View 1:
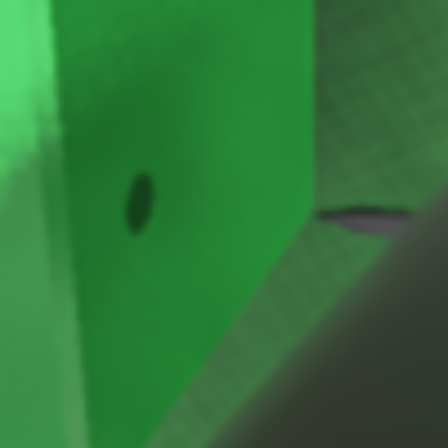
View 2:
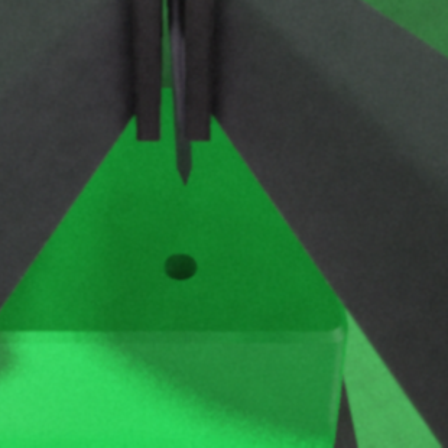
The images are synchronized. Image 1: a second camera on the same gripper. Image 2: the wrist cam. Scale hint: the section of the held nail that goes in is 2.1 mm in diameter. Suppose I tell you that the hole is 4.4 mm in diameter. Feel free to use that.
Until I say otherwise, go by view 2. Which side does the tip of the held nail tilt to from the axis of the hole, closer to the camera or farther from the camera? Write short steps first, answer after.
If it were straight, the held nail would be seen about 48° from end-on
It's seen about 46° from end-on
Its rear end leans 48 - 46 = 2° closer to the camera, so its tip points farther from the camera
So: farther

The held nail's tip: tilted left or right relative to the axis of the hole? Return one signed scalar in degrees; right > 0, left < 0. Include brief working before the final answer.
Tip at x=185, y=185
20 mm back along its center line: x=178, y=55
If it were straight, that would be at x=186, y=51
The difference has a component of 7.8 px left
At about 8.61 px/mm, that's 7.8 / 8.61 = 0.9 mm
Its rear end leans asin(0.9 / 20) = 3° that way, so its tip points right
So: 3

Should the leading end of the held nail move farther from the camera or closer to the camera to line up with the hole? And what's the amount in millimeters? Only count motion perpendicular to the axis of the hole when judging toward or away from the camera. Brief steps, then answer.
View 2: tip at x=185, y=185, hole at x=180, y=266
View 1: tip at x=315, y=214, hole at x=140, y=203
Let g be the gap along the axis, d the offset away from view 2's camera, and s the offset to the right in view 2
s ≈ 0.6 mm
In view 2 it looks 9.6 mm out along the axis: 0.68 g + 0.73 d = 9.6
In view 1 it looks 11.4 mm out along the axis: 0.93 g + 0.33 d + 0.17 s = 11.4
Solving: g = 11.2 mm, d = 2.7 mm
So: 2.7 mm closer
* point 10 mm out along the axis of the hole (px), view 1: x=286, y=221
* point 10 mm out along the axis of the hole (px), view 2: x=180, y=207
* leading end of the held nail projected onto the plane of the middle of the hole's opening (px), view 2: x=184, y=250
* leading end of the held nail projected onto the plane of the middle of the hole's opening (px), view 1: x=156, y=195
